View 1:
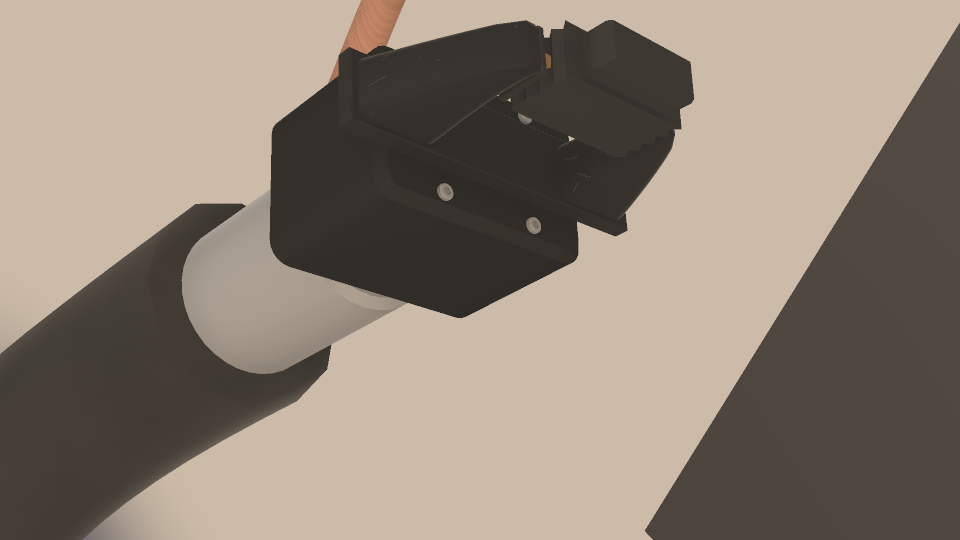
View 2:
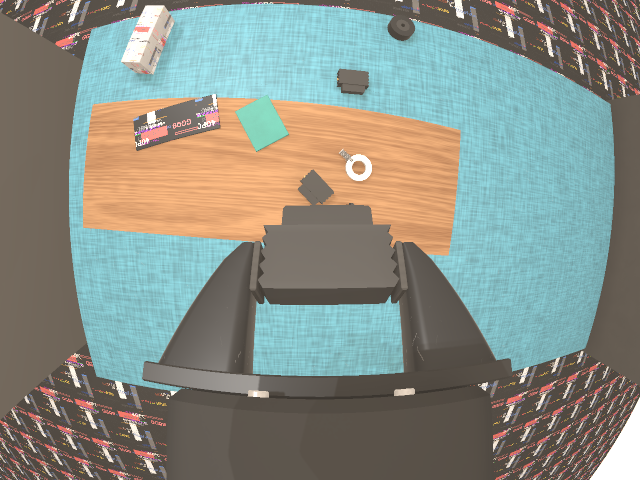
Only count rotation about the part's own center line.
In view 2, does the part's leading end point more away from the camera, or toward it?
away
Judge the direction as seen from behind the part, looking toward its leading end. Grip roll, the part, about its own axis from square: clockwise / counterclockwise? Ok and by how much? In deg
0.0°
